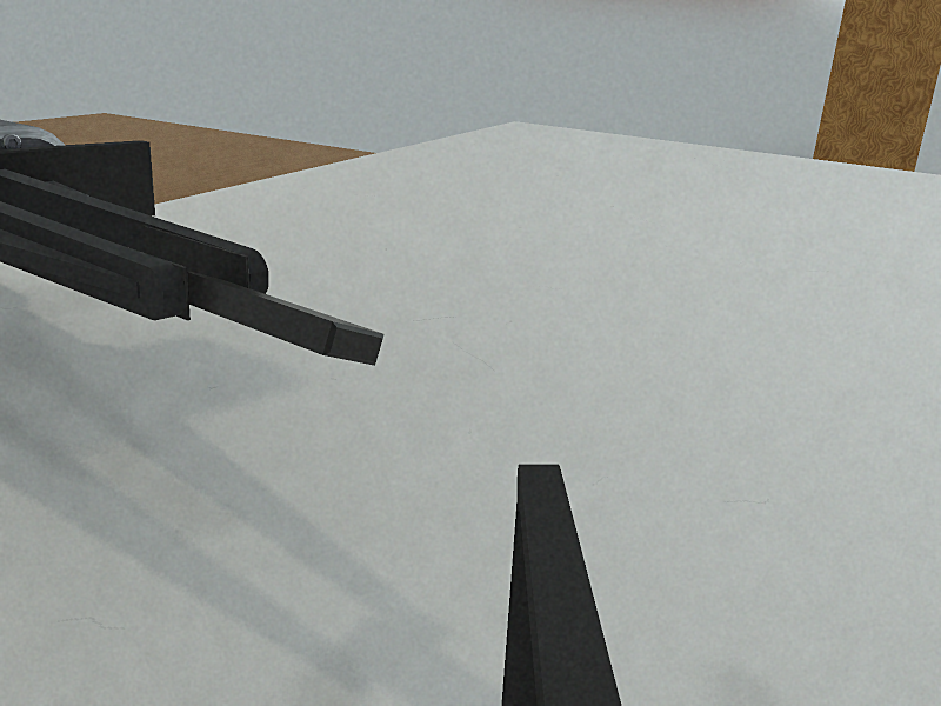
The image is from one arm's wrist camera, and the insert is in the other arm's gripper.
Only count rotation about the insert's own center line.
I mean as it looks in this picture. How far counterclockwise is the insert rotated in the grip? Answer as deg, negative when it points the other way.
-22
